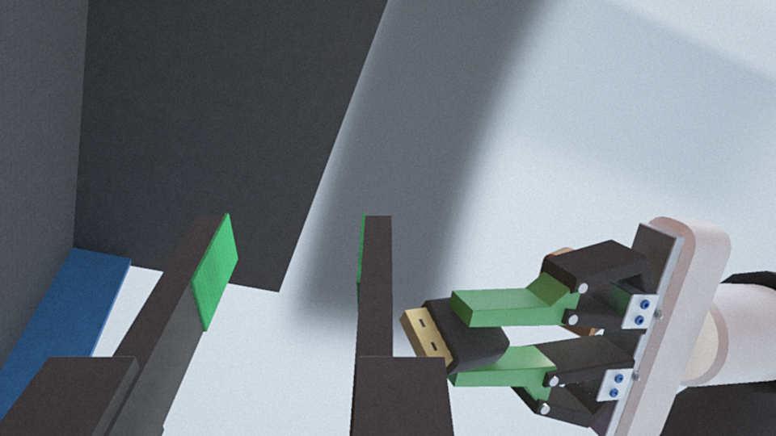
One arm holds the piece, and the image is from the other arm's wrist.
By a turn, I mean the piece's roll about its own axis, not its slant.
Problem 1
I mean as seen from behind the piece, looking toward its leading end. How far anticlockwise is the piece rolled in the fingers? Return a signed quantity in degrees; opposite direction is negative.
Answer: 28
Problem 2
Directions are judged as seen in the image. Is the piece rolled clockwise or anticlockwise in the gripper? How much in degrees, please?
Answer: Clockwise, 28 degrees
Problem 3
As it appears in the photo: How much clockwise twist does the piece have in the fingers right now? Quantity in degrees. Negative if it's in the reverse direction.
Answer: 28
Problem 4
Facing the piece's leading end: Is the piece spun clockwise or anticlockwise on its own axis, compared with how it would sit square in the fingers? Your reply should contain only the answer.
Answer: Clockwise
